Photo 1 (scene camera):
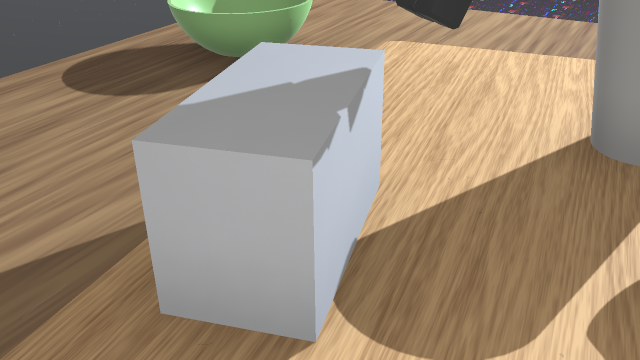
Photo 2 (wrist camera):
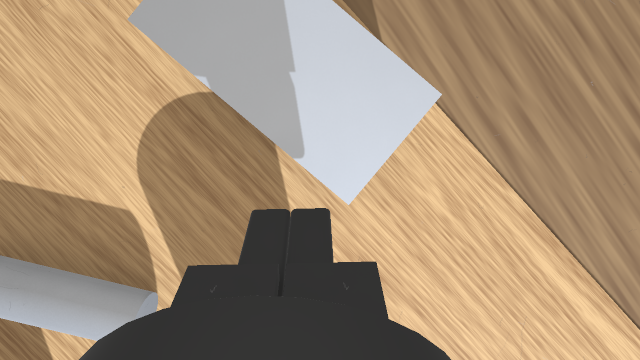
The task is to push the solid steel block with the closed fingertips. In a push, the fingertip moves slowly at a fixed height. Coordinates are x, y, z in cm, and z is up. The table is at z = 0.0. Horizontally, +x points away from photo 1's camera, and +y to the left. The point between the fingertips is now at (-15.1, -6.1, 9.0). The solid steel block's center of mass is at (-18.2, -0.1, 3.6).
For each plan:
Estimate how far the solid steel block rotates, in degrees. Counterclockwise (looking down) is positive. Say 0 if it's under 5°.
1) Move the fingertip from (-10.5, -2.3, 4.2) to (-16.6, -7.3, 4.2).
-26
